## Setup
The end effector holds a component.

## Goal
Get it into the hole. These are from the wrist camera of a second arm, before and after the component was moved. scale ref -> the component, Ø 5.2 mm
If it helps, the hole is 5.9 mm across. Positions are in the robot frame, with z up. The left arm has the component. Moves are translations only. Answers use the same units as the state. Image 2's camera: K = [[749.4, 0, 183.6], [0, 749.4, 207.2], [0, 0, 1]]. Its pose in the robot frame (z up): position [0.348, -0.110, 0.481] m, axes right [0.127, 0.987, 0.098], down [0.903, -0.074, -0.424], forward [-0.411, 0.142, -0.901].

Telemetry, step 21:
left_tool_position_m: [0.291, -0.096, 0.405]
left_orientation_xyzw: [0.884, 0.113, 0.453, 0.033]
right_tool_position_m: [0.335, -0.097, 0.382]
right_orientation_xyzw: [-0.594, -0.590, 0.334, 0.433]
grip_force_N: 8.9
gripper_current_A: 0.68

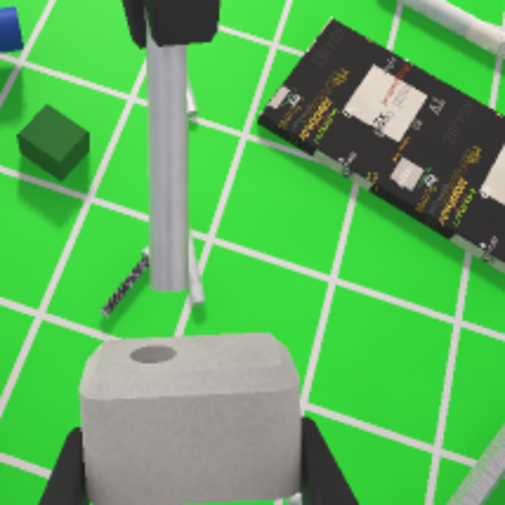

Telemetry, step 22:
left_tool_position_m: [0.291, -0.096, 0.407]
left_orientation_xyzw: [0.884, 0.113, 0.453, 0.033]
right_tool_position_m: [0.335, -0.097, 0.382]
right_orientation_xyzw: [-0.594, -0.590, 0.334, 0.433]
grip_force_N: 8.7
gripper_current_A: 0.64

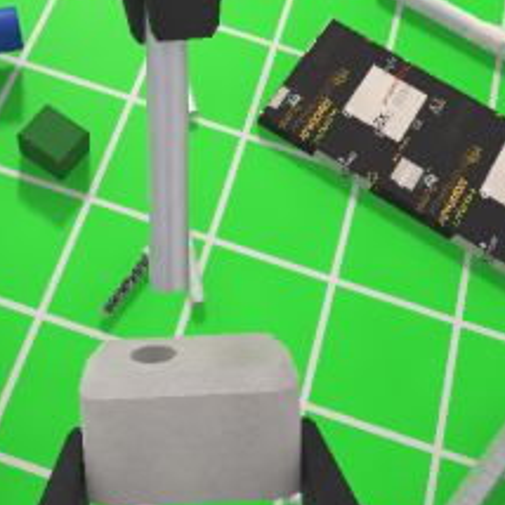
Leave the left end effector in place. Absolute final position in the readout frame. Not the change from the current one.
[0.291, -0.096, 0.407]
